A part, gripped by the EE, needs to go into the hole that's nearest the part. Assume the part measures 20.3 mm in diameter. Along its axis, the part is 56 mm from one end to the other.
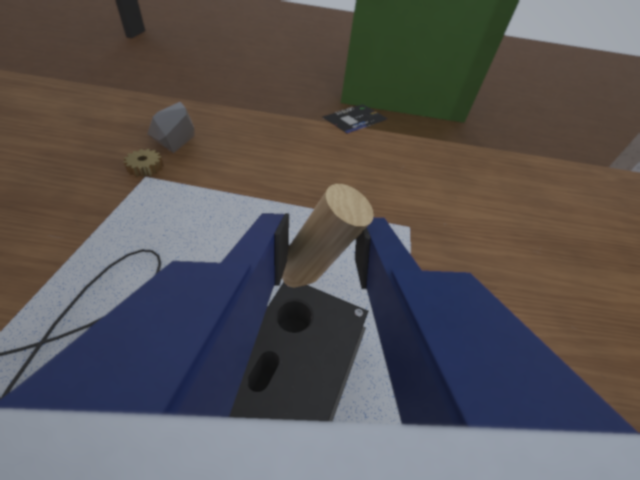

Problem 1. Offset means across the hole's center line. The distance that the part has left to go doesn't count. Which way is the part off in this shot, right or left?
It's off to the left.
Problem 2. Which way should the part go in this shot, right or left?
It should go right.
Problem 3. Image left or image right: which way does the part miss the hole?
Image left
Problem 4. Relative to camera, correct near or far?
Far
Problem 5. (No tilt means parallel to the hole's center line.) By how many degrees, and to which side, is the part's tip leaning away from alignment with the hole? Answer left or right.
21 degrees, left
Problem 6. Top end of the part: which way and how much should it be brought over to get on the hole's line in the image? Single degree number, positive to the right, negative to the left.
-21°
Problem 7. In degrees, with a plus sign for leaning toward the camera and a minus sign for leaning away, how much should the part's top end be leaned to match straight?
-3°
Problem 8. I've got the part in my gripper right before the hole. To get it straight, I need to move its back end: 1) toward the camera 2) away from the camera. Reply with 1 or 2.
2
